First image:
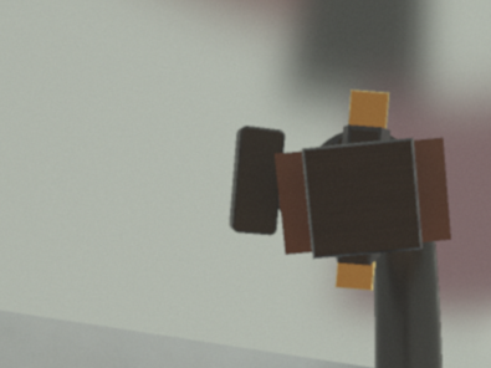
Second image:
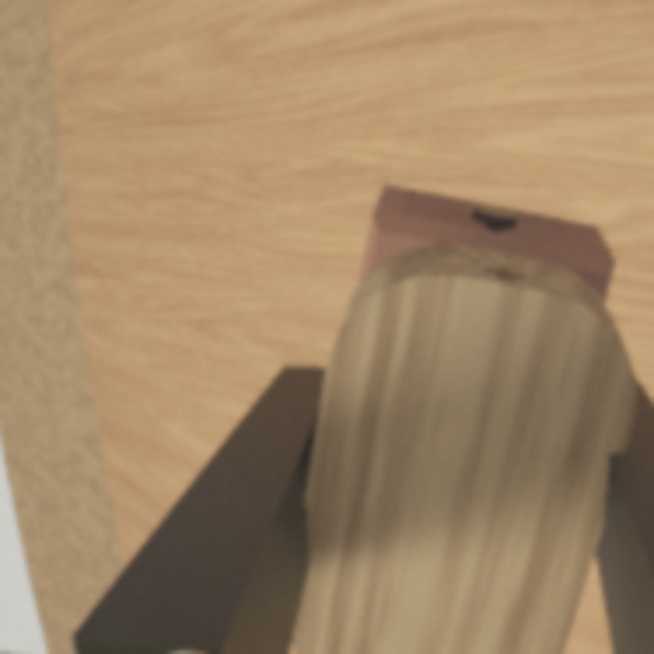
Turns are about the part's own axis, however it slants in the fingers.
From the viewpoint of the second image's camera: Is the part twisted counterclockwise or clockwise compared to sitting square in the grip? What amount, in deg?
Clockwise, 10 deg
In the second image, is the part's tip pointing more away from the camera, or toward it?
Away
